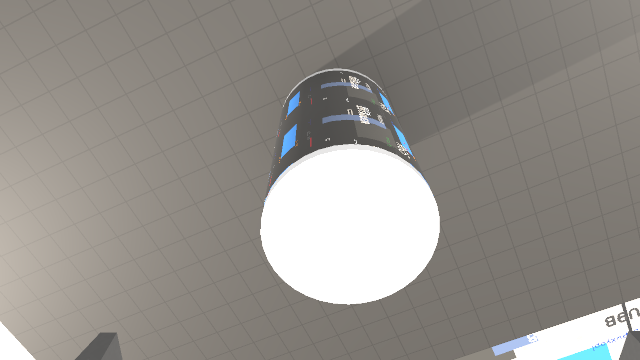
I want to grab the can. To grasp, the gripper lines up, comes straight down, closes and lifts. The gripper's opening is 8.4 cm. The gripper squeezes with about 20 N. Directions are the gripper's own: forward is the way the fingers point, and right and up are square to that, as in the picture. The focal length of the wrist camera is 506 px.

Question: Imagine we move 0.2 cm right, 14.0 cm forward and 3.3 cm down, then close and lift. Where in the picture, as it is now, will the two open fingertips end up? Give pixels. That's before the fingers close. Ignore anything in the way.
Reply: (246, 177) and (435, 177)

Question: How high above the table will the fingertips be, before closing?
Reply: 7.8 cm

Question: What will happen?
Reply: It's held firmly, and lifts cleanly.

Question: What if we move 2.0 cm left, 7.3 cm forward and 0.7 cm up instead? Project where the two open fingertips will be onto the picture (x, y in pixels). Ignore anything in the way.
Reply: (134, 150) and (423, 150)

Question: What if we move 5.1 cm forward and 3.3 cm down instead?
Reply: (201, 307) and (494, 307)

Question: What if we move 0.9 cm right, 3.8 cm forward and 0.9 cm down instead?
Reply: (217, 264) and (561, 264)

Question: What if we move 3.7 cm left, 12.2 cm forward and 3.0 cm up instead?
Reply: (122, 39) and (356, 40)
